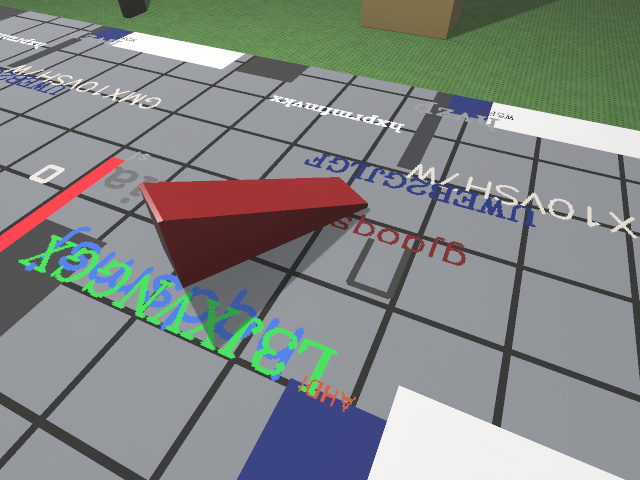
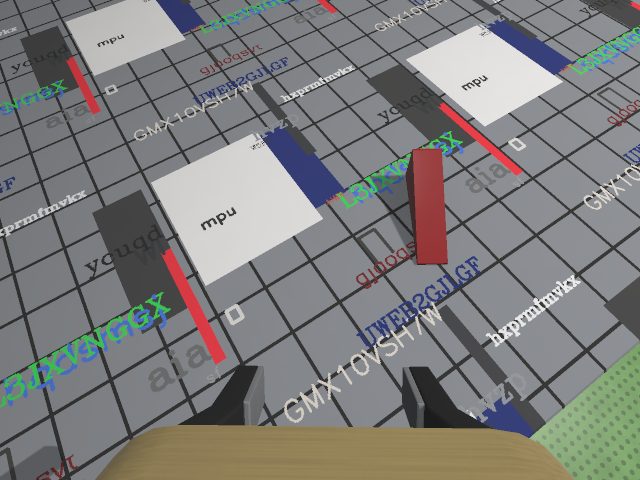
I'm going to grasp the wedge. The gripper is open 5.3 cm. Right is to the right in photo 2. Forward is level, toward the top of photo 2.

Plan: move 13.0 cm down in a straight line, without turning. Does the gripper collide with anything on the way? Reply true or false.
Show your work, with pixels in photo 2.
Path of the gripper's tip: (332, 384) to (333, 407)
Height above the table: 16.7 cm to 3.7 cm
Nothing is in the way.
Answer: false
